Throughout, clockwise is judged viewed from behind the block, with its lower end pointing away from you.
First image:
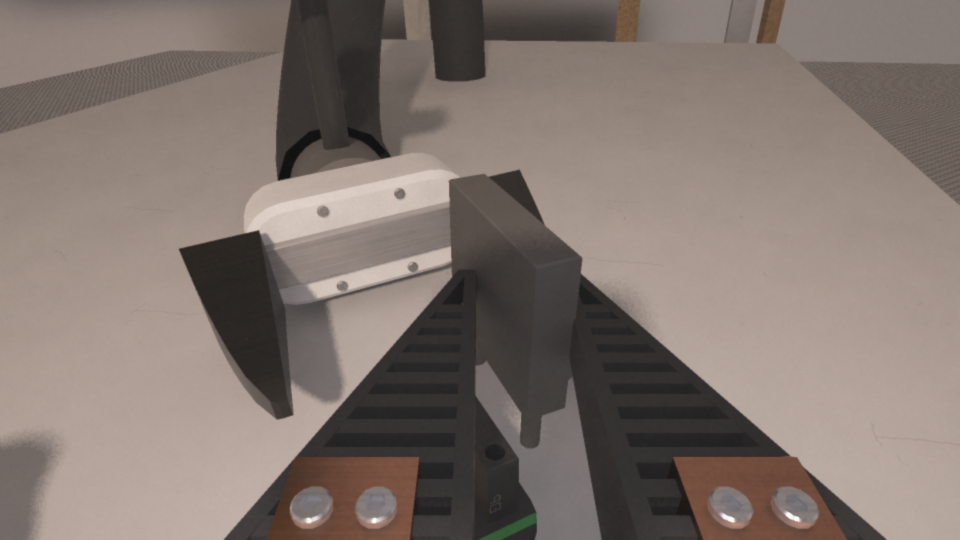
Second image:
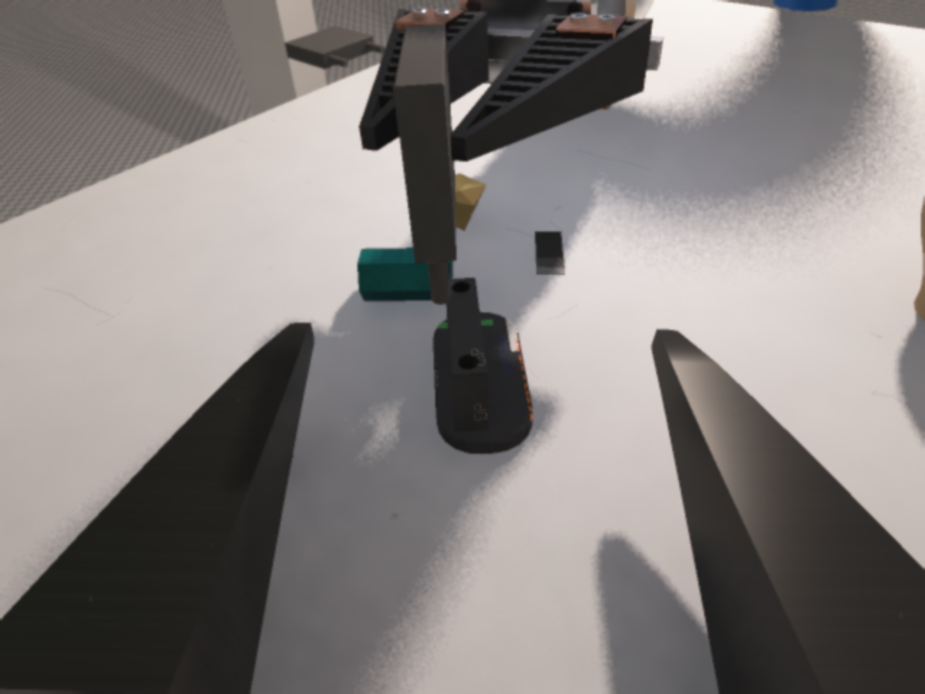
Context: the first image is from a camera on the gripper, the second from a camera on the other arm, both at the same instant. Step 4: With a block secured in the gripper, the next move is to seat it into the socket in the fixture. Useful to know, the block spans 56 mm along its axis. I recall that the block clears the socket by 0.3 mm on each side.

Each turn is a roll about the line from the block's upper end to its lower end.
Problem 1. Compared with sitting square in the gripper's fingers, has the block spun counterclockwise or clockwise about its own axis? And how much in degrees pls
Counterclockwise, 24 deg
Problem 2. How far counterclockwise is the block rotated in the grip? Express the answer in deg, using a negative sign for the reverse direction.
24
